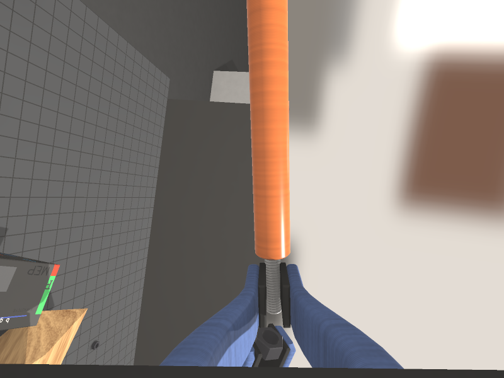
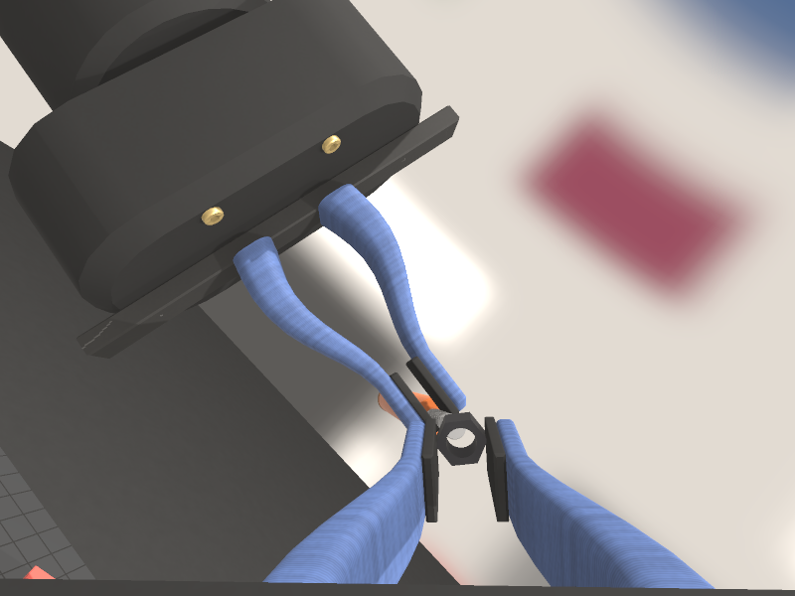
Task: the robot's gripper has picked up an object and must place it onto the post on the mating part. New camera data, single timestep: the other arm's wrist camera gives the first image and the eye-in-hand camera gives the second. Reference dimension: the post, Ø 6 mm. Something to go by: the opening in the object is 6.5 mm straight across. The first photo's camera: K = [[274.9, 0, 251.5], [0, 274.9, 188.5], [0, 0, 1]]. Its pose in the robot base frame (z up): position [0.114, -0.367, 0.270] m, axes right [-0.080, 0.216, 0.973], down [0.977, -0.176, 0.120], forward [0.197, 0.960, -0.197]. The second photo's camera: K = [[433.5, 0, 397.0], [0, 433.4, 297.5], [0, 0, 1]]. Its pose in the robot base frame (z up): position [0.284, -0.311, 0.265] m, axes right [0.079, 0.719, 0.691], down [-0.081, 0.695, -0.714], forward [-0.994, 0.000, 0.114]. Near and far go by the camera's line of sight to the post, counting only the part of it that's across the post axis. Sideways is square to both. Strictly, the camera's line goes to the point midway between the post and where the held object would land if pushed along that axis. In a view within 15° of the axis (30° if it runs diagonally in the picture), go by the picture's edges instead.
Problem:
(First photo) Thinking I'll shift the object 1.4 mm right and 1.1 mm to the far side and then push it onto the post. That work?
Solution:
No. Swing the object's rear end 21 deg right and 3 deg to the near side, pivoting on its leading end. Then make that move, and guide it straight on.
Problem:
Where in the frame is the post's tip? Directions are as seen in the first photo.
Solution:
[273, 309]
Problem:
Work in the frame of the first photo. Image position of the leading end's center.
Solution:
[270, 337]
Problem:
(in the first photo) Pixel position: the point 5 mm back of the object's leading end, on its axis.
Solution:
[265, 348]
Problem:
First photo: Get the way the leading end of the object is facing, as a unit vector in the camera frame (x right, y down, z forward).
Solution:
[0.33, -0.92, -0.22]
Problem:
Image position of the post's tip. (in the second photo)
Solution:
[455, 427]
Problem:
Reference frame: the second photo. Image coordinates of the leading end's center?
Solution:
[460, 433]
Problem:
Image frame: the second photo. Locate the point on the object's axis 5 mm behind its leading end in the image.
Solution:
[461, 442]
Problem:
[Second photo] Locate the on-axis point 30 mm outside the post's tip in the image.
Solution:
[502, 448]
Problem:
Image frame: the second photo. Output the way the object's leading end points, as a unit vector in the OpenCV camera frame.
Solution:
[0.11, -0.09, 0.99]
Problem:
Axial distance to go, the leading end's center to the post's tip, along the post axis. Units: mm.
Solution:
10.3 mm
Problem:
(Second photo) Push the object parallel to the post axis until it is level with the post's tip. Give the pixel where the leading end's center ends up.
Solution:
[448, 427]
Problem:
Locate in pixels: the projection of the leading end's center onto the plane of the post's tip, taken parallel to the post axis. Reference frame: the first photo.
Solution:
[269, 311]
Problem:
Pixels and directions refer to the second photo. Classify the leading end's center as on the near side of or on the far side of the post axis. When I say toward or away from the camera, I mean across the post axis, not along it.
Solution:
Near side
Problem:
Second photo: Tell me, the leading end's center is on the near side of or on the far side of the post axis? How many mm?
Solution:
Near side, 1.6 mm
